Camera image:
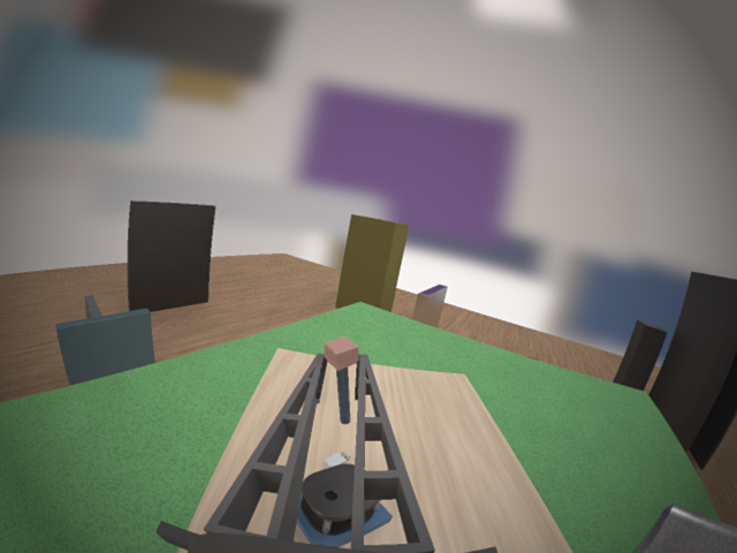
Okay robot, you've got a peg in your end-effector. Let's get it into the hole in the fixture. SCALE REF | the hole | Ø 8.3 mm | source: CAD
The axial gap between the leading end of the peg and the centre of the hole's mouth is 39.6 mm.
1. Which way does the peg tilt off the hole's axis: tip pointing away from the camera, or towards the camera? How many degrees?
7° away
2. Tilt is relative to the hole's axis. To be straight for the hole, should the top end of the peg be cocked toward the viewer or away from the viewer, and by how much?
Away from the viewer, 7°
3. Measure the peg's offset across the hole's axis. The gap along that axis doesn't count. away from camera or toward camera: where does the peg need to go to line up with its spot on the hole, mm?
toward camera, 37 mm
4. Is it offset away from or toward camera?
Away
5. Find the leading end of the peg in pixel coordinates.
(345, 420)
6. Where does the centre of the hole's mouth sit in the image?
(331, 495)
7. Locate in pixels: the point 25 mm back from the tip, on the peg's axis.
(343, 394)
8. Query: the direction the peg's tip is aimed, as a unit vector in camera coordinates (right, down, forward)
[0.00, 0.95, 0.32]
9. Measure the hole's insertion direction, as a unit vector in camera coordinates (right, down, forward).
[-0.18, 0.96, 0.20]
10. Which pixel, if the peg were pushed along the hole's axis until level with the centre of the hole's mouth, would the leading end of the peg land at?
(337, 457)
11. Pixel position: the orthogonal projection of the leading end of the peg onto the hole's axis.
(338, 459)
